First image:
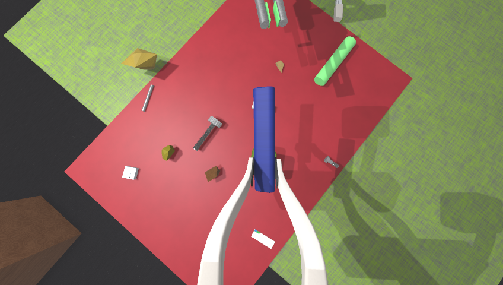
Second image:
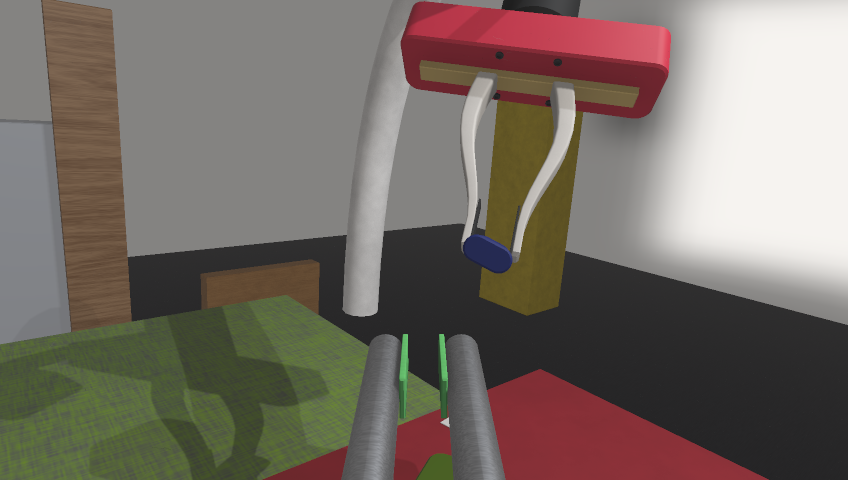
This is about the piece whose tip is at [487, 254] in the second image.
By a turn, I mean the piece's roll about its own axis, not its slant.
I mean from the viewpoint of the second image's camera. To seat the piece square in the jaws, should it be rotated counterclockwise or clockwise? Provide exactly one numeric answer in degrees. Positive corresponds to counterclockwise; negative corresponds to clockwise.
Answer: +17
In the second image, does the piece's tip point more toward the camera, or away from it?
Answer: toward
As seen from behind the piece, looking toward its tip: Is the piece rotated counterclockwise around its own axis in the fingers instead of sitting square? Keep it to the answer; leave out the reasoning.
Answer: yes
